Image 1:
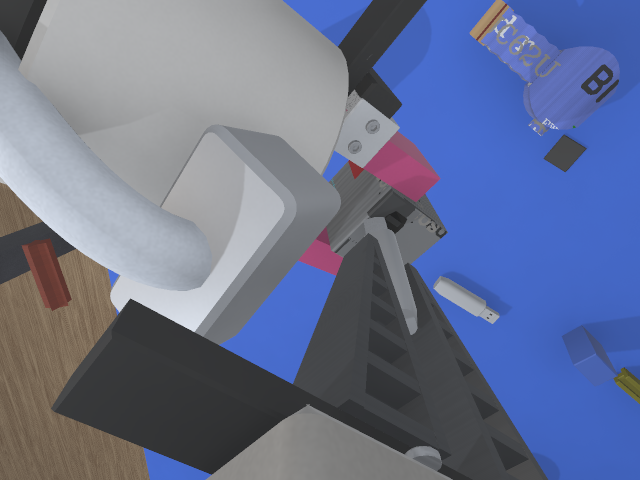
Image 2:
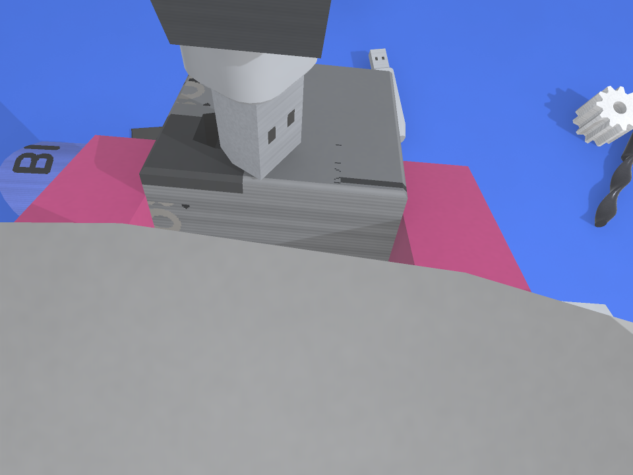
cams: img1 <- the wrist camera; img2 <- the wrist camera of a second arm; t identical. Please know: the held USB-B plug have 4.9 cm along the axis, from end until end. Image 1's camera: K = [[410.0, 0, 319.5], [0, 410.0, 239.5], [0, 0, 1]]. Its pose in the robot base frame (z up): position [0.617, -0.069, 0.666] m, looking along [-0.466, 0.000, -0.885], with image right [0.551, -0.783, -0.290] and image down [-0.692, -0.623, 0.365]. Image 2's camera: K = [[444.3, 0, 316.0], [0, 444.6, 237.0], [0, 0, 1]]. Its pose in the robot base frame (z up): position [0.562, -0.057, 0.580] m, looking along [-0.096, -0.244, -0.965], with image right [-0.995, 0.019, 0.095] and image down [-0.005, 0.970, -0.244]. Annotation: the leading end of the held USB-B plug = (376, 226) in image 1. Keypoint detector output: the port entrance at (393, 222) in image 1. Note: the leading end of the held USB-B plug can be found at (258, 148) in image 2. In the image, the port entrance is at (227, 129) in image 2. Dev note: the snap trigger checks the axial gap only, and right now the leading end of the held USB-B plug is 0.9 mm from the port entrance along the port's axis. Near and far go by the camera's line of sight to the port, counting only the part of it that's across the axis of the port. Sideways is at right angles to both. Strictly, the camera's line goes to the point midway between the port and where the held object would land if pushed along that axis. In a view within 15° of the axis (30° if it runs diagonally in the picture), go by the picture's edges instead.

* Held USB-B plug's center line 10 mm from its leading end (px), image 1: (379, 241)
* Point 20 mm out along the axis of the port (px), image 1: (409, 258)
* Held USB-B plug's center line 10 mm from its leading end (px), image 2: (253, 80)
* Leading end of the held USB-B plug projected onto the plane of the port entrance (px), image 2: (258, 154)
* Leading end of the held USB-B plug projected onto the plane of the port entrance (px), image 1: (375, 224)
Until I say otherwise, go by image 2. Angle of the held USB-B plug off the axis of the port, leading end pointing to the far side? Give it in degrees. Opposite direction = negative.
8
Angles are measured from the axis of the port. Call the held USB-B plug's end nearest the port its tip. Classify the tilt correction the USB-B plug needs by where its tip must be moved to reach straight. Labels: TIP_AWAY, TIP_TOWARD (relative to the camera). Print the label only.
TIP_TOWARD
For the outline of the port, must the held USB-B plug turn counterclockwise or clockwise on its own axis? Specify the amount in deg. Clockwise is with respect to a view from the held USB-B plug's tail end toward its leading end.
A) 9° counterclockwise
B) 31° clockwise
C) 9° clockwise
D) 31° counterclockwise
D
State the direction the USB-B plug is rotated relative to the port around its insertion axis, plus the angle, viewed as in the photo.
clockwise, 31°
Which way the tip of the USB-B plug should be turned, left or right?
It should be turned to the left.
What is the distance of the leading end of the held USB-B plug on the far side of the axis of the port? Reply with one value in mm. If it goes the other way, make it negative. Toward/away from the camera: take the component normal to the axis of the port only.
-5.5
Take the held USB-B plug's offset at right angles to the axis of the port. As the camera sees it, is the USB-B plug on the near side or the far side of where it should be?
the near side
